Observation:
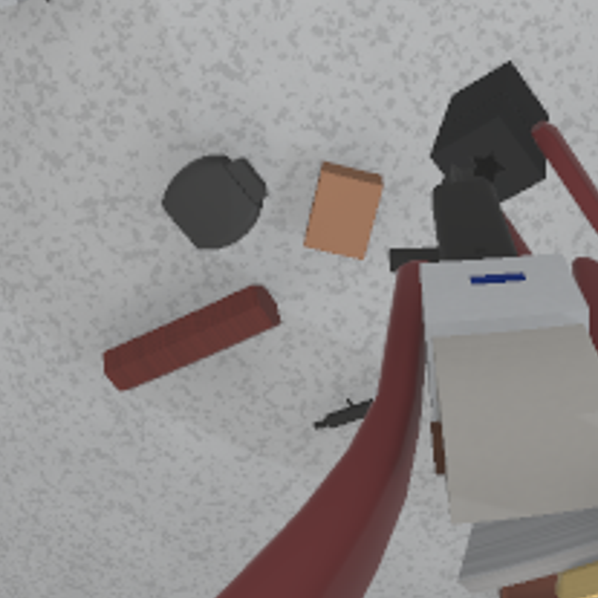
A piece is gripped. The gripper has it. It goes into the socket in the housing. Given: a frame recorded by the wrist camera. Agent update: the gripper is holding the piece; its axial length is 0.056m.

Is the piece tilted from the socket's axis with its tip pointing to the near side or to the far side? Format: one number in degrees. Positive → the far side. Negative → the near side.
10
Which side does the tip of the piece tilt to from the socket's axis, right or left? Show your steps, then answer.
Tip at (458, 177)
50 mm back along its center line: (520, 417)
If it were straight, that would be at (377, 473)
The difference has a component of 123.8 px right
At about 13.46 px/mm, that's 123.8 / 13.46 = 9.2 mm
Its rear end leans asin(9.2 / 50) = 11° that way, so its tip points left
So: left
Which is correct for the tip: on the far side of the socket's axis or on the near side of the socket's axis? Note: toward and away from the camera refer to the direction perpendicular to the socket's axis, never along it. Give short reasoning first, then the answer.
Tip at (458, 177), socket at (487, 168)
Gap along the axis ≈ 8.2 mm
Pushed straight in, it lands at (465, 150)
Its miss has a component of 12.4 px to the near side
Scale that way ≈ 6.1 px/mm
Offset = 12.4 / 6.1 = 2.0 mm
So: near side
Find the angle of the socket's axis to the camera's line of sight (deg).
29
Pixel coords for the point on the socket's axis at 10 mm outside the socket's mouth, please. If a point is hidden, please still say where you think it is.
(479, 203)
